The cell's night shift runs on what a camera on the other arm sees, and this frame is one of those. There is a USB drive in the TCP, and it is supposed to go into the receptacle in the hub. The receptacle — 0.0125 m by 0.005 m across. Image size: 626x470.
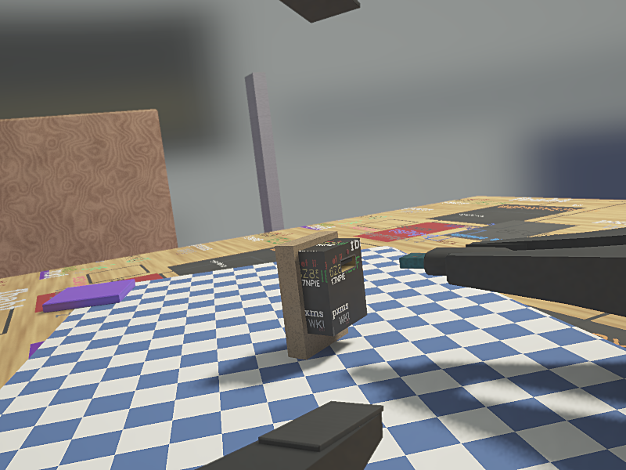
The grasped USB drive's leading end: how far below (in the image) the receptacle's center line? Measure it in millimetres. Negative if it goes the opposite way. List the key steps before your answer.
Tip at (405, 260), receptacle at (348, 263)
Gap along the axis ≈ 25.4 mm
Pushed straight in, it lands at (353, 259)
Its miss has a component of 4.2 px up in the image
Scale that way ≈ 2.25 px/mm
Offset = 4.2 / 2.25 = 1.9 mm
Answer: -1.9
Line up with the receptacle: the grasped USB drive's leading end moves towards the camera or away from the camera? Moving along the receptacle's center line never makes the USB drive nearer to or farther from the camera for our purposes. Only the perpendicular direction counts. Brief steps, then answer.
Tip at (405, 260), receptacle at (348, 263)
Gap along the axis ≈ 25.4 mm
Pushed straight in, it lands at (353, 259)
Its miss has a component of 4.8 px away from the camera
Scale that way ≈ 1.15 px/mm
Offset = 4.8 / 1.15 = 4.2 mm
Answer: Towards
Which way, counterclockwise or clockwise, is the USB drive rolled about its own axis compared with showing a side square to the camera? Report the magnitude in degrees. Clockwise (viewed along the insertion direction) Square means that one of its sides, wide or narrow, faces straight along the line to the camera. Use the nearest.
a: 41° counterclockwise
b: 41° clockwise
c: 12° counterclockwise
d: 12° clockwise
c
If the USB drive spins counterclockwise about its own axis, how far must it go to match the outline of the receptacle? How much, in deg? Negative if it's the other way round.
1
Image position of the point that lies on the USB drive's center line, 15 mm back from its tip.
(439, 261)
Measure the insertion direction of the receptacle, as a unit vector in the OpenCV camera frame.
[-0.82, 0.01, 0.57]
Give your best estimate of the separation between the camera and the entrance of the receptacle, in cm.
24.2 cm
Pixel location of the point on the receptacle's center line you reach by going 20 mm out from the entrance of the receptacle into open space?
(389, 264)
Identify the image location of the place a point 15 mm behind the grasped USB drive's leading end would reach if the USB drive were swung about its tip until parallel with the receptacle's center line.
(439, 261)
